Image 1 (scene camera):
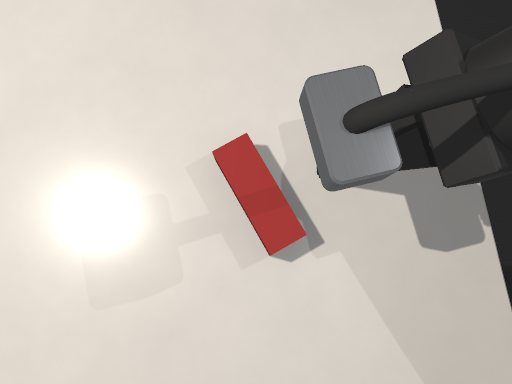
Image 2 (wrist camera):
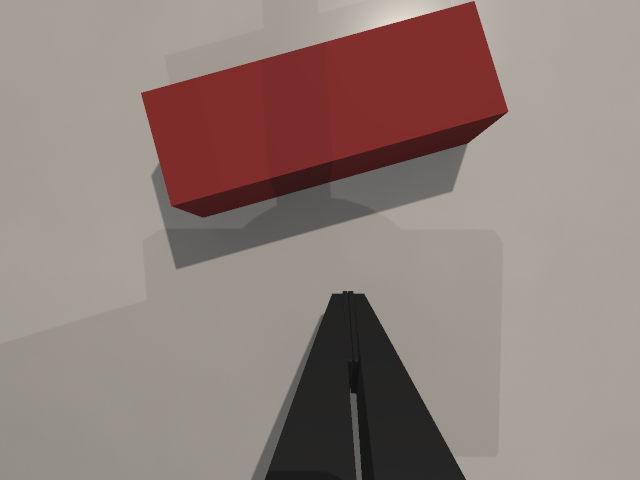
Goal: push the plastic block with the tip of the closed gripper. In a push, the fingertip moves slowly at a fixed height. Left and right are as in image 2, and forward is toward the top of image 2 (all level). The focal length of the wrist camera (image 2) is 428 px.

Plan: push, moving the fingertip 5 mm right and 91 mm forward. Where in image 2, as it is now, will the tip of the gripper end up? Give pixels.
(359, 59)

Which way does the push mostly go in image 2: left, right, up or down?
up

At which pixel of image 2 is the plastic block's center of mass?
(323, 121)

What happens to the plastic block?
It slides, and turns counterclockwise by about 35° (seen from above).
